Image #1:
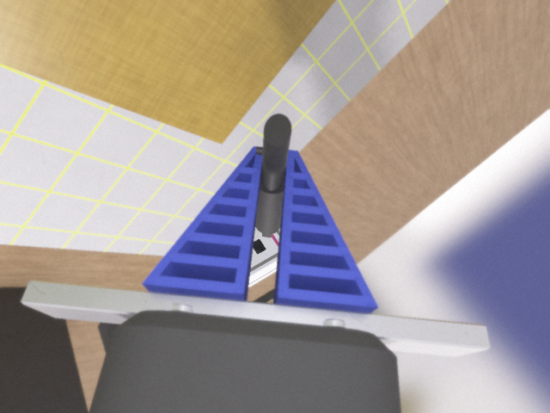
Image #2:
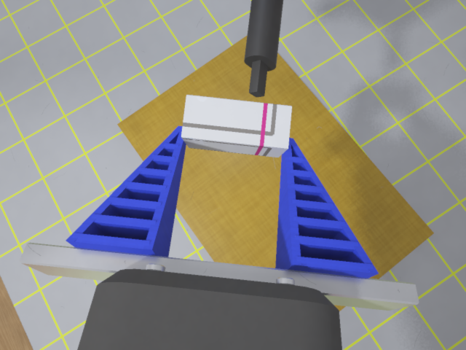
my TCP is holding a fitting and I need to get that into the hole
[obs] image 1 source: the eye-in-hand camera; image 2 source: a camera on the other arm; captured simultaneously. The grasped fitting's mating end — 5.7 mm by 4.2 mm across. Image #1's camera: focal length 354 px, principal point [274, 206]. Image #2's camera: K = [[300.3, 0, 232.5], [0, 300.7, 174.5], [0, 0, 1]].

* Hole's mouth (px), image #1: [258, 246]
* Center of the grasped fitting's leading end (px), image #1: [267, 231]
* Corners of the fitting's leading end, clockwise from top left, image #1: [263, 225], [272, 227], [270, 238], [261, 236]
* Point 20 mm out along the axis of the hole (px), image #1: [258, 228]
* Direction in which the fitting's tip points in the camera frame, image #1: [-0.06, 0.48, 0.88]
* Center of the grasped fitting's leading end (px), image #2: [256, 94]
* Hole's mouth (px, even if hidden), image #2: [241, 109]
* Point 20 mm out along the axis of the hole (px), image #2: [246, 61]
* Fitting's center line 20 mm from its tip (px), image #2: [262, 48]
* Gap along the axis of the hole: 7.3 mm
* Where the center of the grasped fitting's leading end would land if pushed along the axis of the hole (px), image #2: [254, 112]
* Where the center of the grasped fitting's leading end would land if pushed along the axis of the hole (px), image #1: [266, 238]
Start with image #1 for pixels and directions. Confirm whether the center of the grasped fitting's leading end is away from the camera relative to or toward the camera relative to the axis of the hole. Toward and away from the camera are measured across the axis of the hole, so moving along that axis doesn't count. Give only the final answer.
Away
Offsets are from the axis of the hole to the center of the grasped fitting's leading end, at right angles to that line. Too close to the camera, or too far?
Too far.
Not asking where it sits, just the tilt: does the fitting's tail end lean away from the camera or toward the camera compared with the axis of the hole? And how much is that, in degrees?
1 deg away
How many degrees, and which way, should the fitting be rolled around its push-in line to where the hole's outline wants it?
40° counterclockwise.
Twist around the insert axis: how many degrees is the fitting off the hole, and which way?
40°, clockwise
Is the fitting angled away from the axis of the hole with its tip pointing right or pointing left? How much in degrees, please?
1 deg left
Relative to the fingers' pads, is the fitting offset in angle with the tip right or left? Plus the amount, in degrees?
0 deg
